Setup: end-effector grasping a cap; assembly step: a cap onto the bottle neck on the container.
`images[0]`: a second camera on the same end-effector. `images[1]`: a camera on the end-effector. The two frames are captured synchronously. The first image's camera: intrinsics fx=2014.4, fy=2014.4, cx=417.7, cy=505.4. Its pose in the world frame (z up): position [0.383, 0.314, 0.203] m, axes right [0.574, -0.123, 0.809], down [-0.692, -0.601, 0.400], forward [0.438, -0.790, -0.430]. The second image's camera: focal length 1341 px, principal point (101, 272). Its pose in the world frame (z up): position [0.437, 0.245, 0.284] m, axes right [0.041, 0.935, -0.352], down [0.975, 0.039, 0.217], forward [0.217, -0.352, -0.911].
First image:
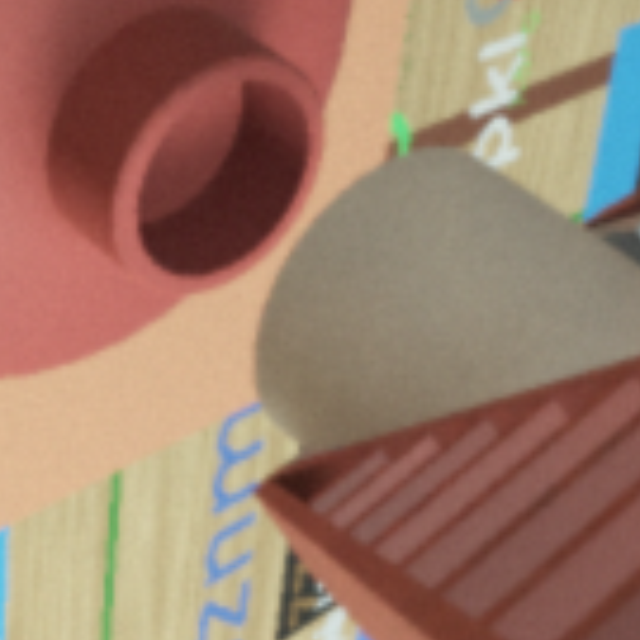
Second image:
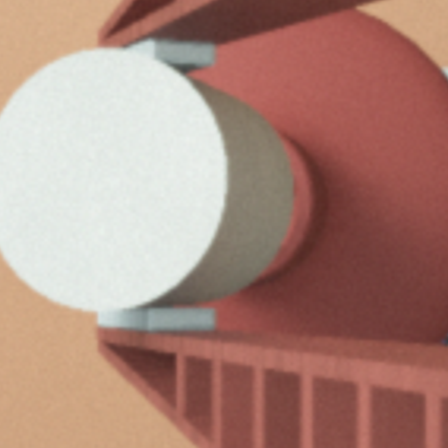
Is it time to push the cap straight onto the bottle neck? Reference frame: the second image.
Yes. It's lined up and straight, so guide it straight on.
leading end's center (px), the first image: (382, 296)
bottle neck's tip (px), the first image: (225, 181)
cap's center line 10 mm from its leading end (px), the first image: (465, 358)
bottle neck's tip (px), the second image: (232, 202)
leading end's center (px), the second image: (188, 195)
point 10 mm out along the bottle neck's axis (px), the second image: (212, 198)
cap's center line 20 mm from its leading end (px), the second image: (136, 186)
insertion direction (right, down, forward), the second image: [0.35, 0.00, 0.94]
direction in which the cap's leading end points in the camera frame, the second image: [0.36, 0.00, 0.93]
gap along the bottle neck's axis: 20.4 mm
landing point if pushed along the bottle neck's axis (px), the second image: (230, 203)
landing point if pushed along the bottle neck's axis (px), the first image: (227, 181)
